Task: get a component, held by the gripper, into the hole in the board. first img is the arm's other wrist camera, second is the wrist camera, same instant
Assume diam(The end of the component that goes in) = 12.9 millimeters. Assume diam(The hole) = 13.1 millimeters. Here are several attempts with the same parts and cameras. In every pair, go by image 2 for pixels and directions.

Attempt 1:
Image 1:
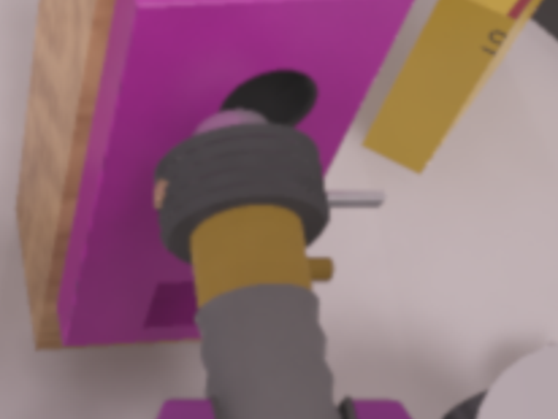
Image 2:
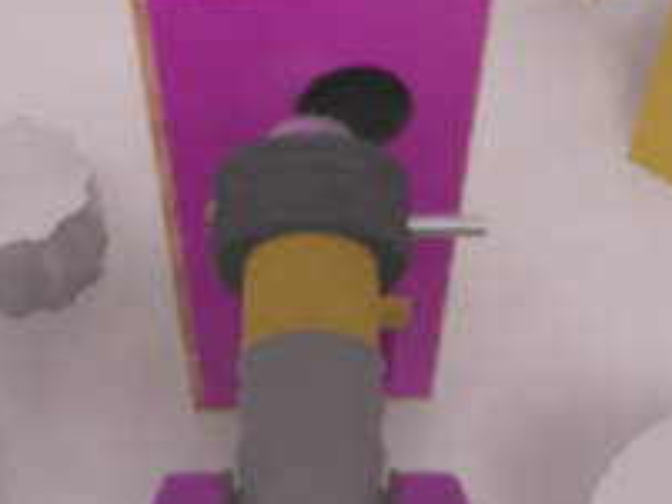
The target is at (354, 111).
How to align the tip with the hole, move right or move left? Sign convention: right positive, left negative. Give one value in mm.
+5.6
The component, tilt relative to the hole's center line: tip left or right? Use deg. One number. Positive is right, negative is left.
+4

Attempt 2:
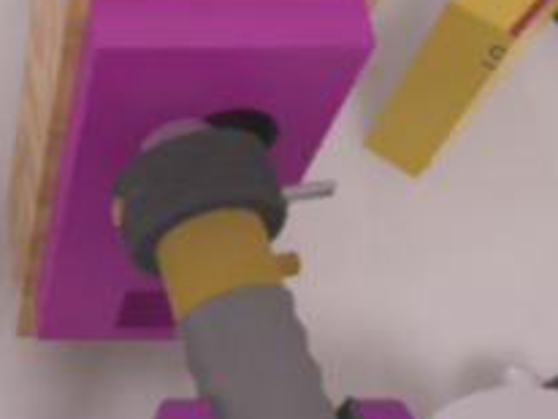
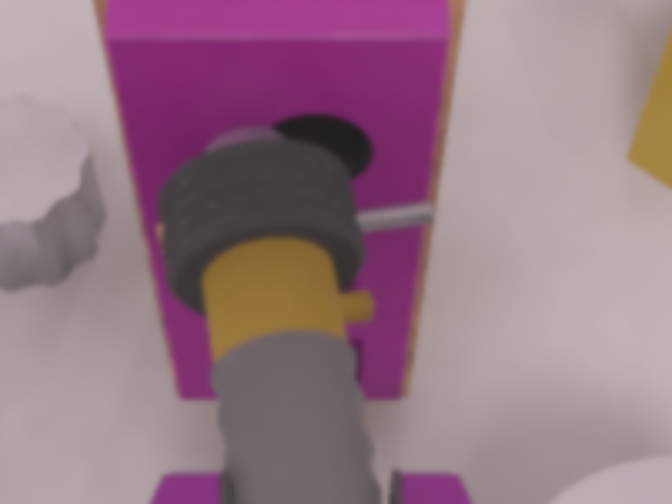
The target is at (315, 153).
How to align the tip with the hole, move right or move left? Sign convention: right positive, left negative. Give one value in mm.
+8.3
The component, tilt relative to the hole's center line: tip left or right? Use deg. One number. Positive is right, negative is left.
-9

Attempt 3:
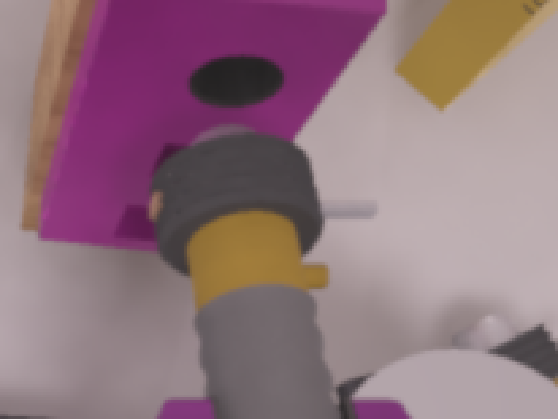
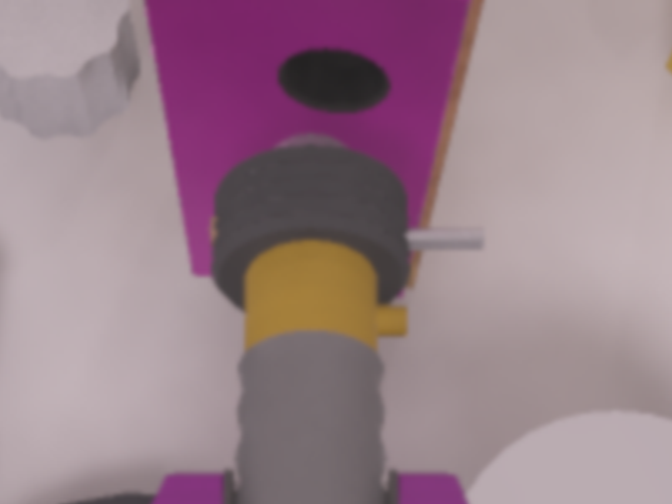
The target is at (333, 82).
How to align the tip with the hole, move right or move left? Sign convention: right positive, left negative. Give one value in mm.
+1.6
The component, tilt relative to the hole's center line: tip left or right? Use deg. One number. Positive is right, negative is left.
-6

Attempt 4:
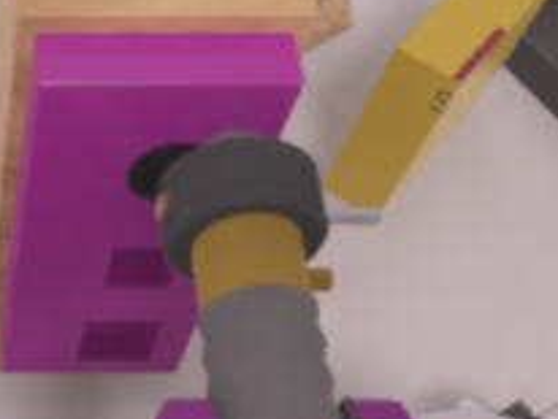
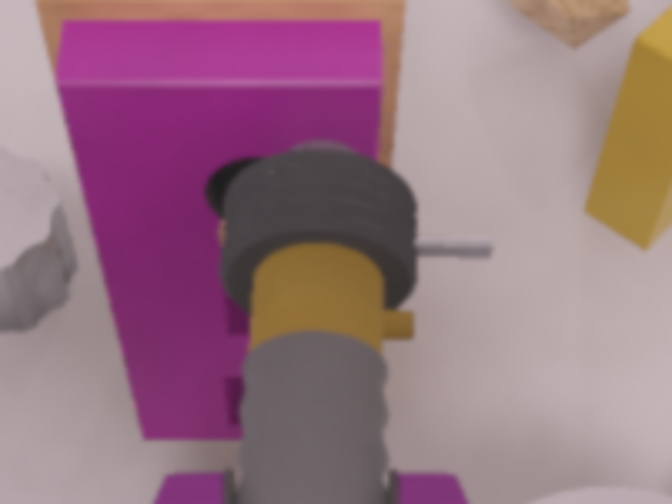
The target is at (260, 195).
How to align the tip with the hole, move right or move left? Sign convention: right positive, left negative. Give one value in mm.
-7.8
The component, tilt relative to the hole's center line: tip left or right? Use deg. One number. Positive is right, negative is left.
+2

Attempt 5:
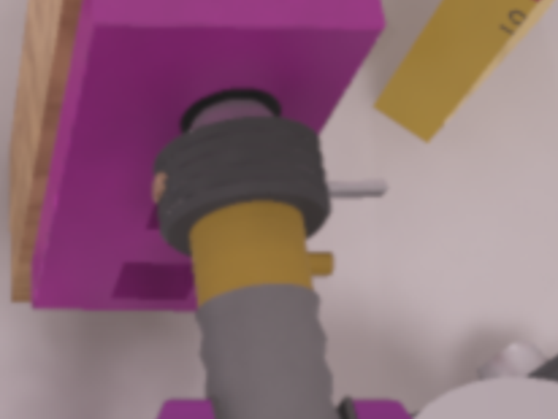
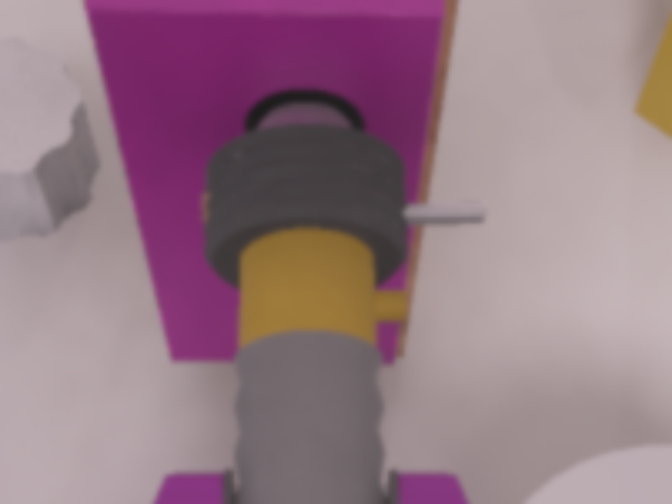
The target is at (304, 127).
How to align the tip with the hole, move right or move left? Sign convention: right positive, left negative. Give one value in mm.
0.0
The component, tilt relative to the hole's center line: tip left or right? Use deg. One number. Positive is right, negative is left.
-2

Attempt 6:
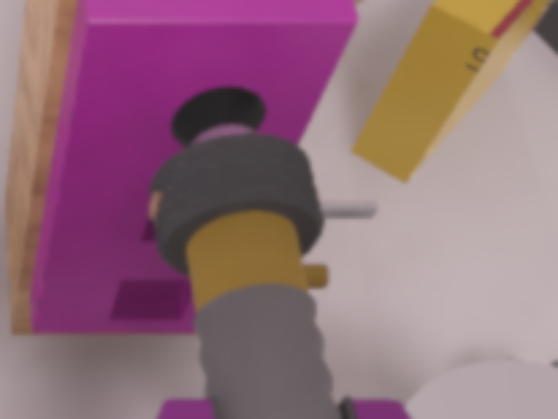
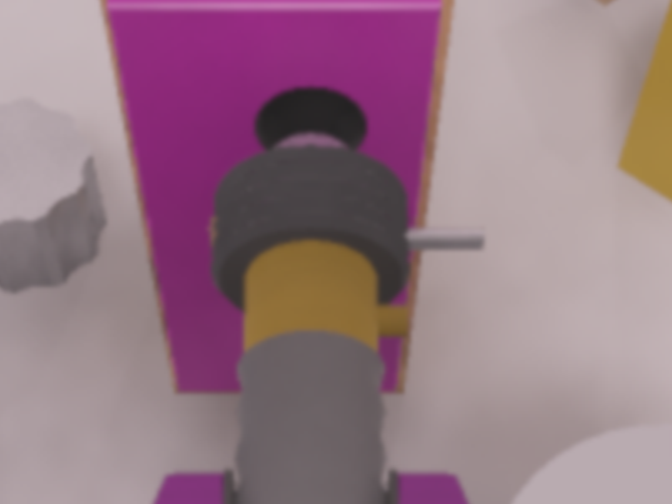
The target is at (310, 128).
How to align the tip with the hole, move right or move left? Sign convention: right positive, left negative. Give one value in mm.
0.0
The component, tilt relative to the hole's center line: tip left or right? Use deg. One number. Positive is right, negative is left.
0
